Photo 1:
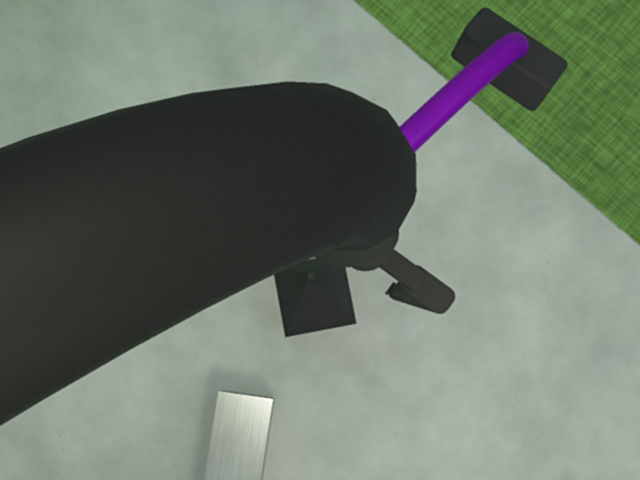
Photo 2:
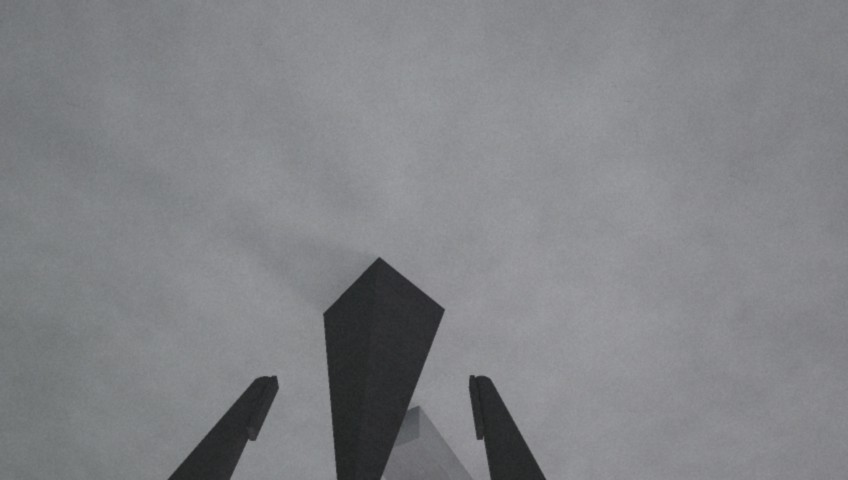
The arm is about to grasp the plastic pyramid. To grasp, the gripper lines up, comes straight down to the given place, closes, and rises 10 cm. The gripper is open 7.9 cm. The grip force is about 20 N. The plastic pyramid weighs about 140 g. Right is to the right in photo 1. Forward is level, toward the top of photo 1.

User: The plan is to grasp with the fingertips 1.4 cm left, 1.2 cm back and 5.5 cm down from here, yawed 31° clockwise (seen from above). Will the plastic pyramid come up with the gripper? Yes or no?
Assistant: Yes
